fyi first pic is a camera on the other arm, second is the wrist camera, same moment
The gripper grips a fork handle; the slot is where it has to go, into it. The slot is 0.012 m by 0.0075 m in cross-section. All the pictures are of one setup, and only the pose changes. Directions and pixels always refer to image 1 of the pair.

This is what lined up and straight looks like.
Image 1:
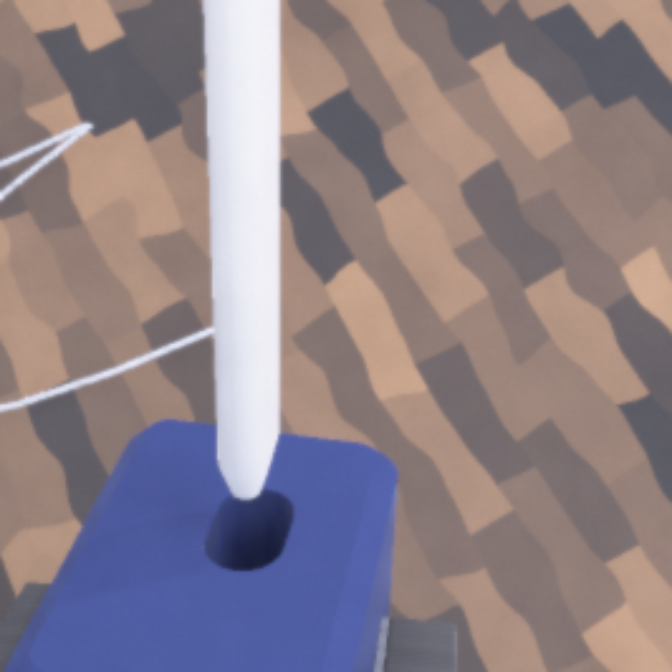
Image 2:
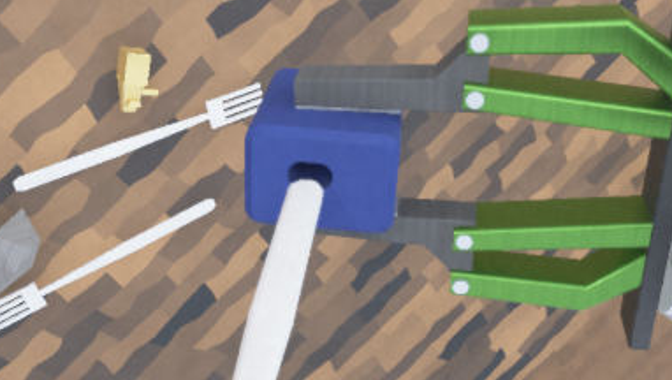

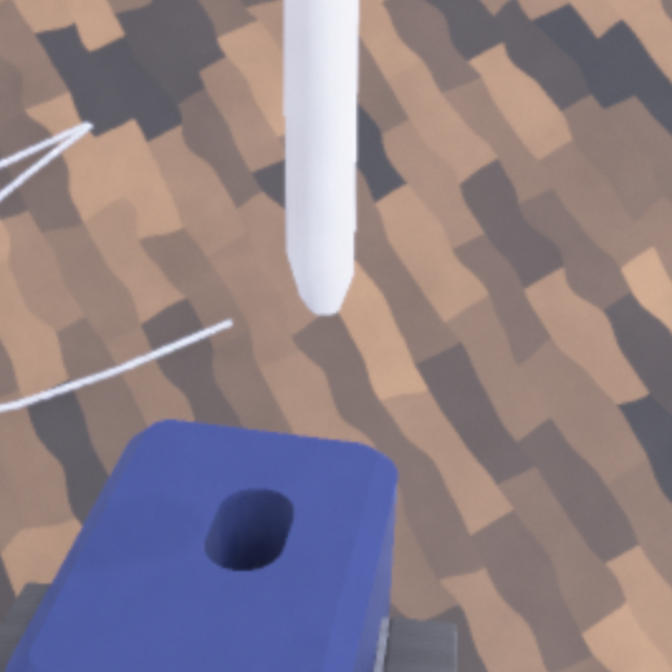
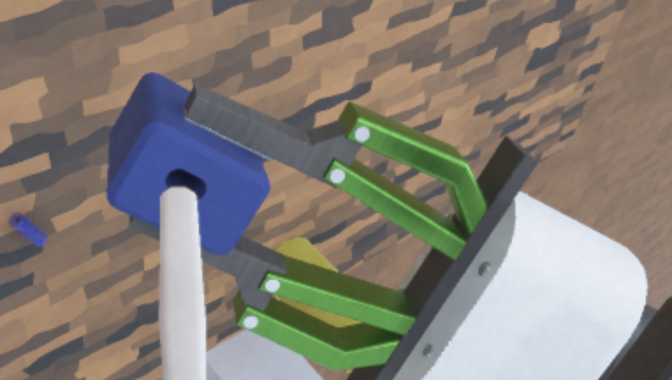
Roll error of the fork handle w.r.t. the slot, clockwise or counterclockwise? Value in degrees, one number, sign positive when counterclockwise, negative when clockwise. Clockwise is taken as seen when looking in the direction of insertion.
31

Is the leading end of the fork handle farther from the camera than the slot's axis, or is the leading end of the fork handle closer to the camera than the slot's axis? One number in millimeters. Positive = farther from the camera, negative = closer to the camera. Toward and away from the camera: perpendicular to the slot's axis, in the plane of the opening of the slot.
5.3

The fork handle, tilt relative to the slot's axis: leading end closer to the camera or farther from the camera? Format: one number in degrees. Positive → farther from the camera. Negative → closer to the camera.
-2
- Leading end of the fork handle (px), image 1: (319, 300)
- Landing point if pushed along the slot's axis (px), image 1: (315, 491)
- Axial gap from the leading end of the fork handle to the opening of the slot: 22.1 mm

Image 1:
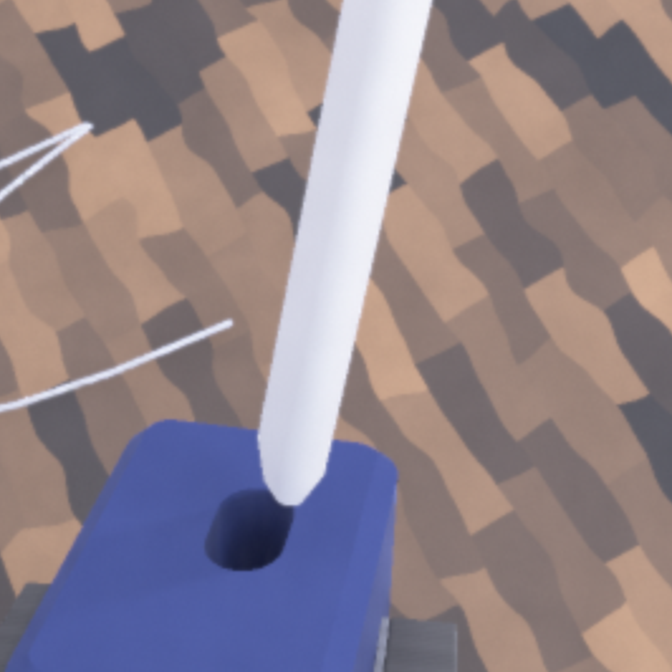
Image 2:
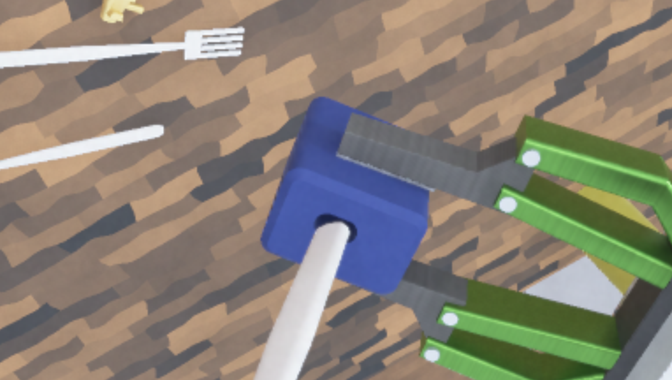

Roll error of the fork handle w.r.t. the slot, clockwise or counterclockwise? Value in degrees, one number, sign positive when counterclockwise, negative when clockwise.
35

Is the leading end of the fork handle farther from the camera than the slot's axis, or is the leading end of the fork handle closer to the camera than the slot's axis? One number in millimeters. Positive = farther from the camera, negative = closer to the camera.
0.2

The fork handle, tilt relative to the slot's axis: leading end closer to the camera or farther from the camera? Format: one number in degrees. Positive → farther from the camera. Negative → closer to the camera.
-3
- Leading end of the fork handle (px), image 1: (283, 488)
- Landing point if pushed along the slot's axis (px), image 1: (283, 525)
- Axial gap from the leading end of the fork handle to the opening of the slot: 4.5 mm

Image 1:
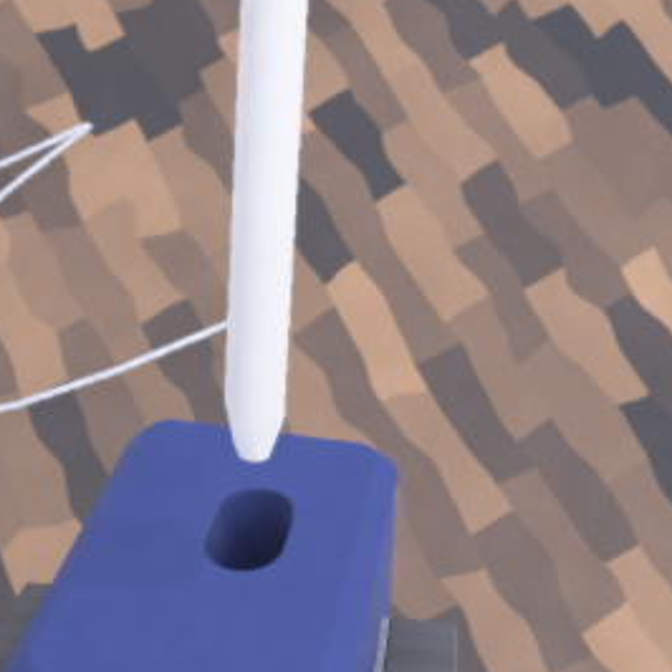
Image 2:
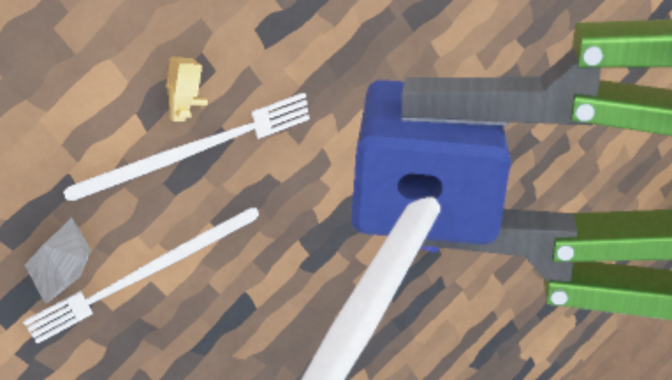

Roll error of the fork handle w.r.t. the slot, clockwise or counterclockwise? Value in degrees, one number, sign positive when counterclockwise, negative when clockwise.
24

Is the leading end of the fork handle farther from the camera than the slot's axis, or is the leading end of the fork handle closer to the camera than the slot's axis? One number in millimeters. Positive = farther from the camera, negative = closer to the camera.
-1.7

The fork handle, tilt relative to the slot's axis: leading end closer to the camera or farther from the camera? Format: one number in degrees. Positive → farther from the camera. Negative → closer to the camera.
-13
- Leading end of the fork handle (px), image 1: (251, 448)
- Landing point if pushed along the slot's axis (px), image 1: (252, 539)
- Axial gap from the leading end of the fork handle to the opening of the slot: 10.7 mm

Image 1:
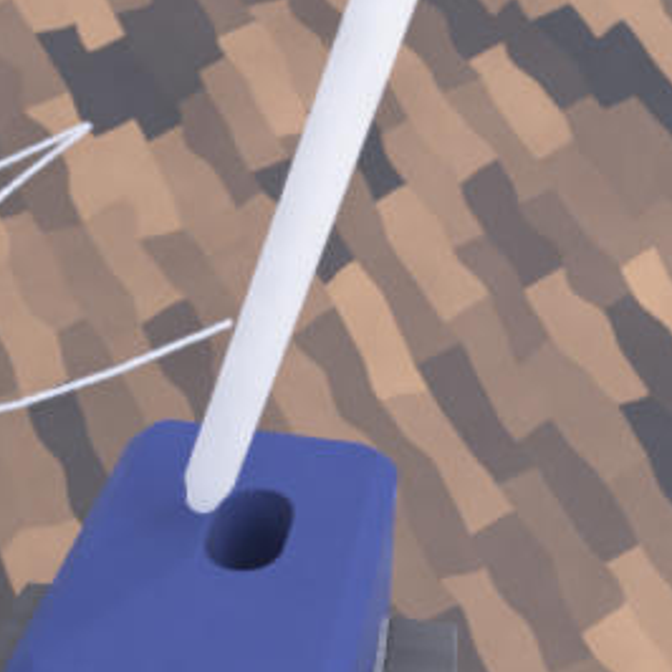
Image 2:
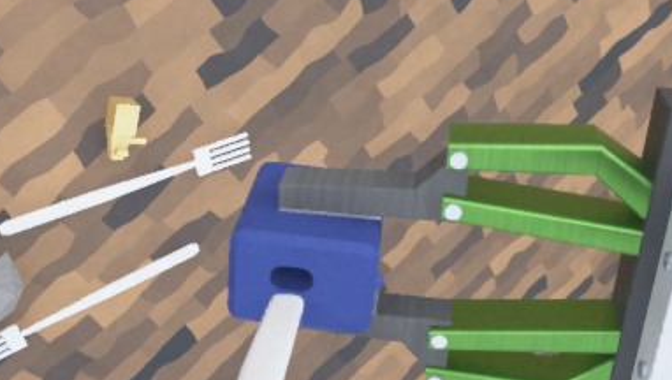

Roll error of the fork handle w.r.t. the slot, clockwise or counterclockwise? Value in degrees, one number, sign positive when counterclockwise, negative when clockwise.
2

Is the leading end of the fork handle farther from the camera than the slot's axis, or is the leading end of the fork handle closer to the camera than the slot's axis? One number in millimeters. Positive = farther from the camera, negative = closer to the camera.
1.3

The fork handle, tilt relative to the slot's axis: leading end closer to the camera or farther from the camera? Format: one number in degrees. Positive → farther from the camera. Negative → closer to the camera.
6
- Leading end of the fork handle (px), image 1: (204, 492)
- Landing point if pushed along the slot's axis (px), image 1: (205, 521)
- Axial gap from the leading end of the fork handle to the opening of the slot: 3.5 mm
